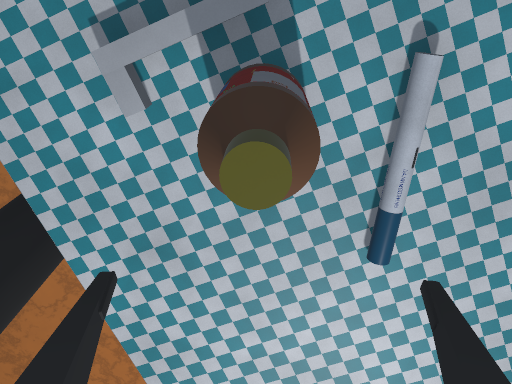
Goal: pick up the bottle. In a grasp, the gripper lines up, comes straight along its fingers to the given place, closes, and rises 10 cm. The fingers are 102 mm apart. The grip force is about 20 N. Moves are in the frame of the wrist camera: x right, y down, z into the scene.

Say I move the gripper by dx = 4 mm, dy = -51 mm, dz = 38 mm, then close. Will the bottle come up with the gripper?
Yes.

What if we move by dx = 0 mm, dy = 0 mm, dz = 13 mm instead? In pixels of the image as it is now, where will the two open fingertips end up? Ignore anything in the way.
(128, 268) and (407, 276)

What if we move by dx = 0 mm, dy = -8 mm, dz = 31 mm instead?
(140, 241) and (392, 248)

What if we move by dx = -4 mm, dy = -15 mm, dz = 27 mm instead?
(127, 223) and (385, 230)

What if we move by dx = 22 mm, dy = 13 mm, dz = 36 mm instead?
(197, 290) and (443, 298)
